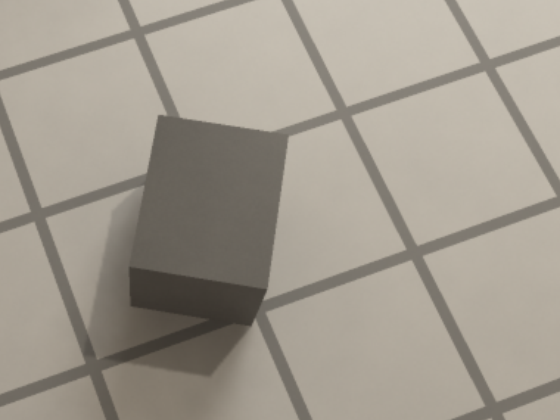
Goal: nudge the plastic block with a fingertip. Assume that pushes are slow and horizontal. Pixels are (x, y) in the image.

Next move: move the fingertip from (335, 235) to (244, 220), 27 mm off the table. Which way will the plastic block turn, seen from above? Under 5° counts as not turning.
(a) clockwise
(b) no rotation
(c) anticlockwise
b
